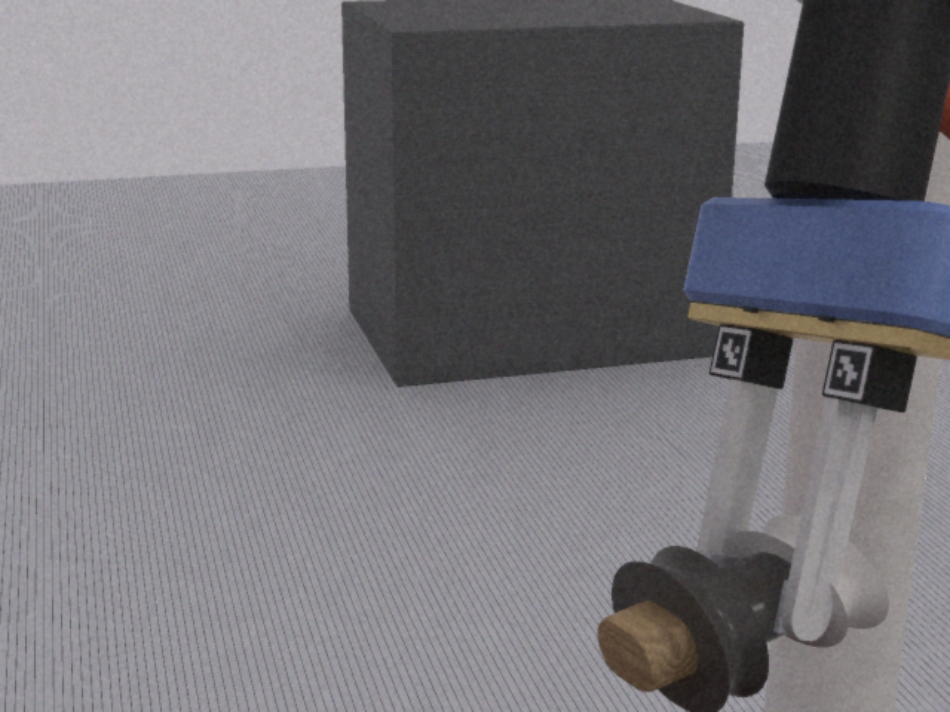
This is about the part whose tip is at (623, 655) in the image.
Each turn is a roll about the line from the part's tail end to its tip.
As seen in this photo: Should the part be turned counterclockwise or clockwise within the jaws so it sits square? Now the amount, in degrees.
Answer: Counterclockwise, 6°
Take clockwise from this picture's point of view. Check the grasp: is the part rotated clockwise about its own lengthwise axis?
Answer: Yes
